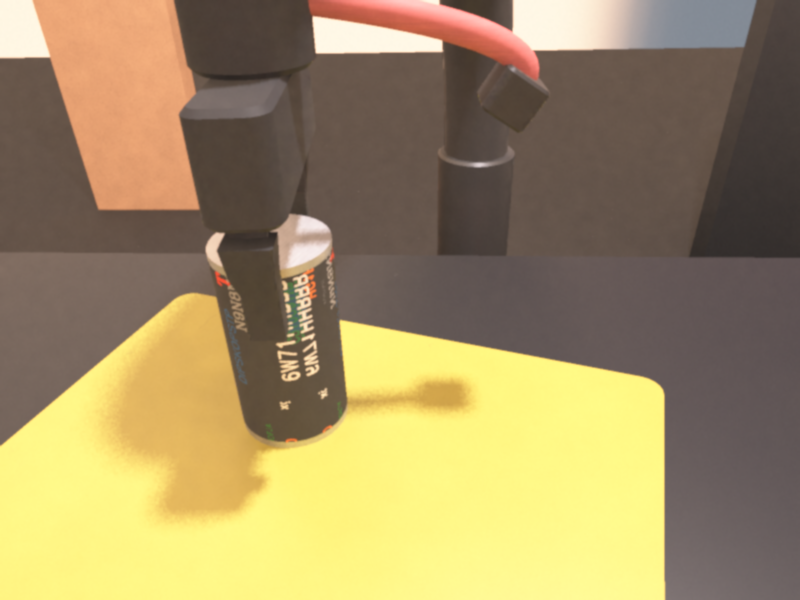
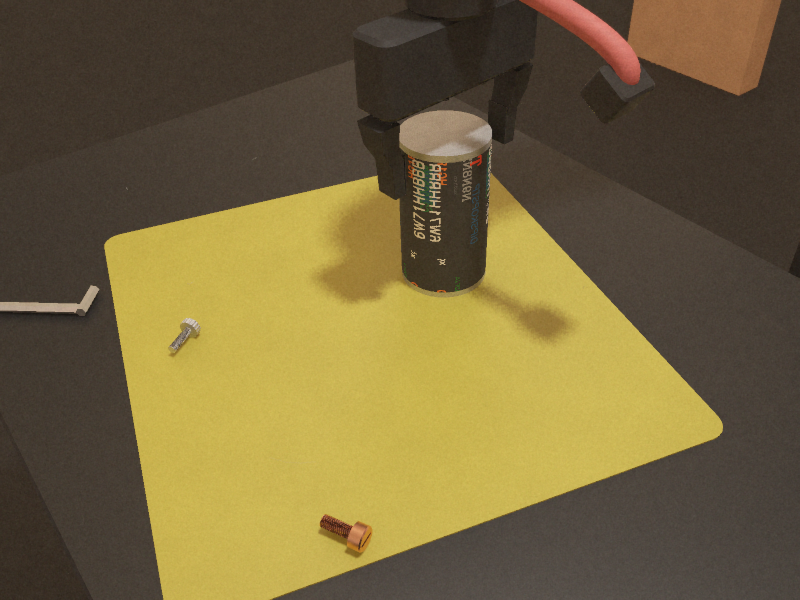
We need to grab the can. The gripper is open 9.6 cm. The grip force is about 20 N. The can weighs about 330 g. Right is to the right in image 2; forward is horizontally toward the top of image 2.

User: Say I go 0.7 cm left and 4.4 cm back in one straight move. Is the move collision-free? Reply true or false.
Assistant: false
